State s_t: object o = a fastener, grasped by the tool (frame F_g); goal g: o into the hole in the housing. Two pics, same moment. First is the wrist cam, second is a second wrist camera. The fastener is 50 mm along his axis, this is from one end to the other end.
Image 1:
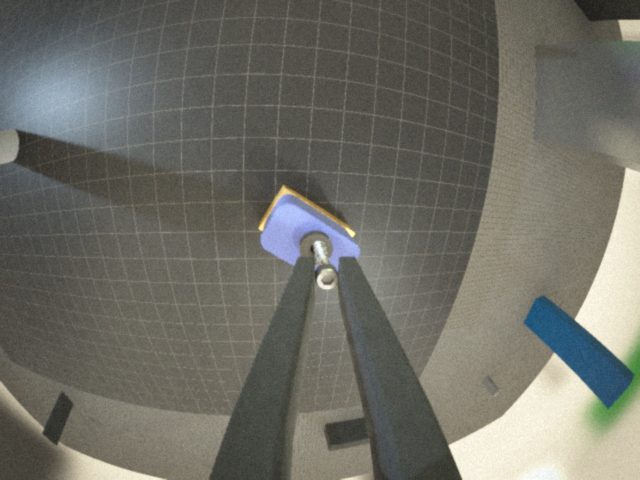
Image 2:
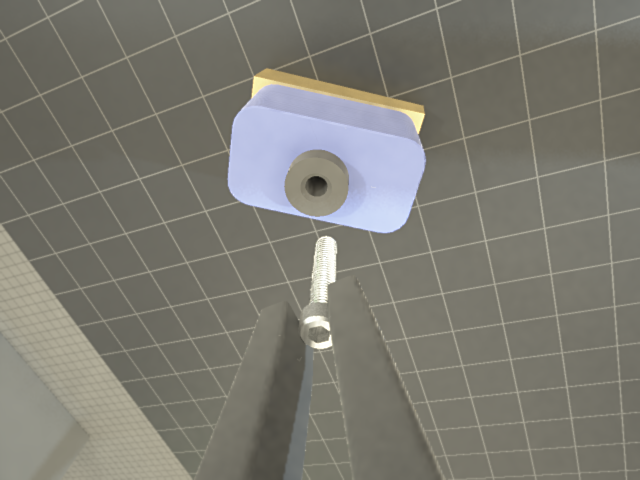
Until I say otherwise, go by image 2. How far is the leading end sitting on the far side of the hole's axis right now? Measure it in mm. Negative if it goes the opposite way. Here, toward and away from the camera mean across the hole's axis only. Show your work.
Image 2: leading end at (326, 244), hole at (316, 188)
Image 1: leading end at (319, 245), hole at (316, 250)
Let g be the gap along the axis, d the offset away from image 2's camera, and s the offset to the right in image 2
s ≈ 7.9 mm
In image 2 it looks 20.1 mm out along the axis: 0.42 g + 0.91 d - 0.05 s = 20.1
In image 1 it looks -2.5 mm out along the axis: 0.4 g - 0.63 d - 0.66 s = -2.5
Solving: g = 24.5 mm, d = 11.2 mm
=> 11.2
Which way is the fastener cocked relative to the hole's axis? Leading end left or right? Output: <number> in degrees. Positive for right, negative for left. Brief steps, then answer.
Leading end at (326, 244)
30 mm back along its center line: (322, 292)
If it were straight, that would be at (319, 292)
The difference has a component of 2.6 px right
At about 3.08 px/mm, that's 2.6 / 3.08 = 0.8 mm
Its rear end leans asin(0.8 / 30) = 2° that way, so its leading end points left
=> -2
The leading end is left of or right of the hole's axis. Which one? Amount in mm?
right, 7.9 mm
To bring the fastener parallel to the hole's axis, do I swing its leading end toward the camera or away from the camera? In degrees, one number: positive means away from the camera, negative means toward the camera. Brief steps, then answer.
If it were straight, the fastener would be seen about 32° from end-on
It's seen about 31° from end-on
Its rear end leans 32 - 31 = 1° toward the camera, so its leading end points away from the camera
=> -1
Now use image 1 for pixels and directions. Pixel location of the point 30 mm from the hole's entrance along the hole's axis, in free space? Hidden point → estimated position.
(320, 266)
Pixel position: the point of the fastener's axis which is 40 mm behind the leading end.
(325, 271)
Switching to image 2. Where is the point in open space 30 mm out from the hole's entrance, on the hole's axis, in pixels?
(308, 222)
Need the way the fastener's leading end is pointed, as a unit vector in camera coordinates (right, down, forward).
[0.05, -0.51, 0.86]
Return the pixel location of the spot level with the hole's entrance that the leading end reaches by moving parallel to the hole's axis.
(330, 214)
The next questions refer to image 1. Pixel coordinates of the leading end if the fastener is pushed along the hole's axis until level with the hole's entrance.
(315, 234)
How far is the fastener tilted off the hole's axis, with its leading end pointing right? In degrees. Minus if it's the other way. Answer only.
1
